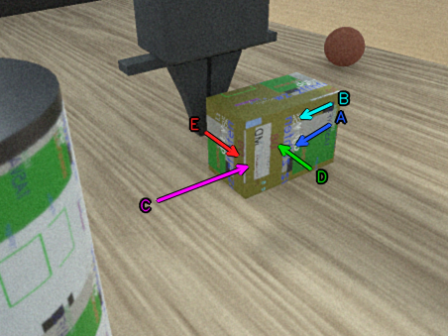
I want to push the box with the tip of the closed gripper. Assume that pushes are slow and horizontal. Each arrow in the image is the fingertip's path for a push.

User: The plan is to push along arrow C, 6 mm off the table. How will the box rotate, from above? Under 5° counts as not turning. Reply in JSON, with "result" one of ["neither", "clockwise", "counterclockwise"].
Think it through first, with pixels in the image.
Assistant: The push goes from (158, 200) to (246, 167).
In the image, it goes mostly right.
The center of mass is at (272, 131). Projected to the push's height, it's at (271, 157).
The push's line passes through the center of mass.
Pushing right, through the center of mass, slides it with almost no turn.
Answer: {"result": "neither"}
